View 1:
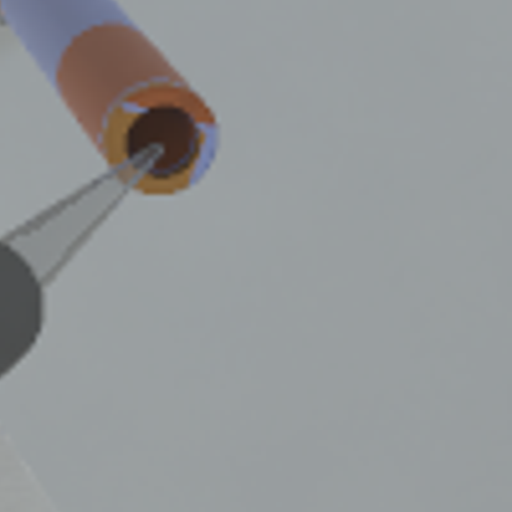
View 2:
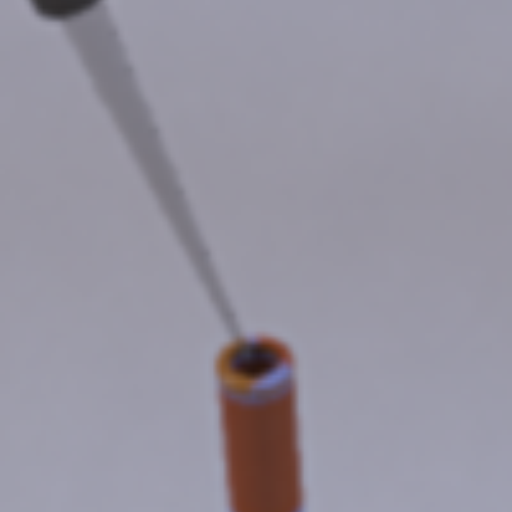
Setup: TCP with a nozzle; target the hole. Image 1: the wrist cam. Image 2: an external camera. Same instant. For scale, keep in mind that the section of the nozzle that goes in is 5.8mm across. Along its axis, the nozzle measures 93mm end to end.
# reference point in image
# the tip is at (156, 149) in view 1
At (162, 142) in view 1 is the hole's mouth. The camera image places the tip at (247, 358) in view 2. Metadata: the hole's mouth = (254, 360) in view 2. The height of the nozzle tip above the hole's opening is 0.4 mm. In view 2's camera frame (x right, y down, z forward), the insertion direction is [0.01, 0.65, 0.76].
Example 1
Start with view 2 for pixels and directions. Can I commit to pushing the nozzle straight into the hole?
No. Swing the nozzle's rear end 19 degrees to the right and 18 degrees toward the viewer, pivoting on its tip. Move the nozzle 0.8 mm to the right. Then push it straight in.

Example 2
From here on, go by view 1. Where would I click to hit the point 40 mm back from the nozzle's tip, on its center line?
(17, 268)

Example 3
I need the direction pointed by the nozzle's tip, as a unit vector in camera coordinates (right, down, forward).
[0.40, -0.24, 0.88]

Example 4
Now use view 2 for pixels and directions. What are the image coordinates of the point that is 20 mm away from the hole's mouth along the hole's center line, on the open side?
(244, 235)

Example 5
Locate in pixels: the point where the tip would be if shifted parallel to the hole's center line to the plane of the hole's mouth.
(248, 360)

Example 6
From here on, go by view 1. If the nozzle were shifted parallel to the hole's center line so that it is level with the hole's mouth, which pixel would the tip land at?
(155, 148)
